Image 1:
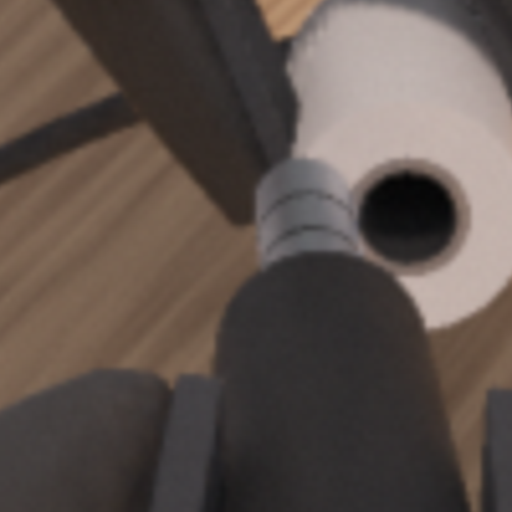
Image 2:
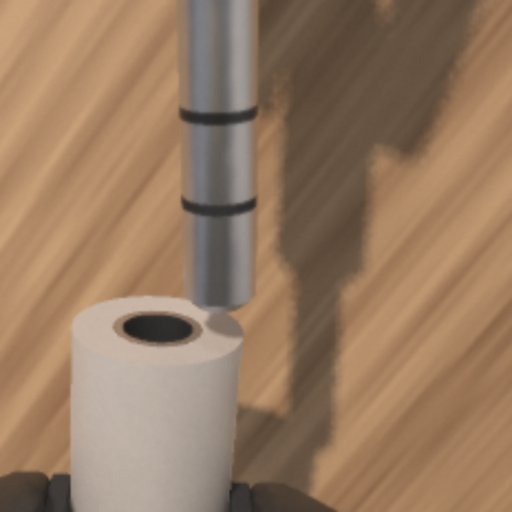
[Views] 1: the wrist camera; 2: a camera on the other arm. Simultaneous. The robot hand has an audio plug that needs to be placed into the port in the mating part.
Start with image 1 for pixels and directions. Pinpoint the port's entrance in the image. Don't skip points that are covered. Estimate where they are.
[408, 217]

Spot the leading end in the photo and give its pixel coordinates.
[303, 200]

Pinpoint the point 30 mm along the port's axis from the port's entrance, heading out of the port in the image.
[409, 390]

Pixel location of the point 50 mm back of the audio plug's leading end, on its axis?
[339, 496]

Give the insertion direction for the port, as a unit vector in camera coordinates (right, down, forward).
[0.02, -0.28, 0.96]

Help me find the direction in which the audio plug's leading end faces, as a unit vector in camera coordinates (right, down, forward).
[-0.05, -0.24, 0.97]

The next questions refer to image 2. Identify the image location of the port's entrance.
[157, 328]

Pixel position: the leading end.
[220, 302]

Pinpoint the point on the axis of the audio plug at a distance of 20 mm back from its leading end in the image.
[217, 71]

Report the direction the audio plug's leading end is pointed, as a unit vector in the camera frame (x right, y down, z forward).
[0.03, 0.88, 0.47]

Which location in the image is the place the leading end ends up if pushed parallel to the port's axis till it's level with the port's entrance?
[216, 353]

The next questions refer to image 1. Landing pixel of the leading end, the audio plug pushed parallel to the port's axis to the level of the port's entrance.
[306, 177]

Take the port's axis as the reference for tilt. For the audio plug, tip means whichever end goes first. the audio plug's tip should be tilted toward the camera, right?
yes

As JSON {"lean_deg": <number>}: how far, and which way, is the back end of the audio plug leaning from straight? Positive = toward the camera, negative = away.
{"lean_deg": 3}

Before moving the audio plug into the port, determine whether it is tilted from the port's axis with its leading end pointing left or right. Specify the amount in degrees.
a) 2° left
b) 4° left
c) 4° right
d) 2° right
b

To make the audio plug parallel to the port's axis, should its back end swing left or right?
Left

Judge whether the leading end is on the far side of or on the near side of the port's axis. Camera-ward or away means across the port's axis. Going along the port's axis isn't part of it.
Near side

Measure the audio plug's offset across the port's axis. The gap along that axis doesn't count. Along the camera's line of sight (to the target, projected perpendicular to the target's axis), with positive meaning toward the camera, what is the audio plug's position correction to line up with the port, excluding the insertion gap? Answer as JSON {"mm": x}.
{"mm": -2}
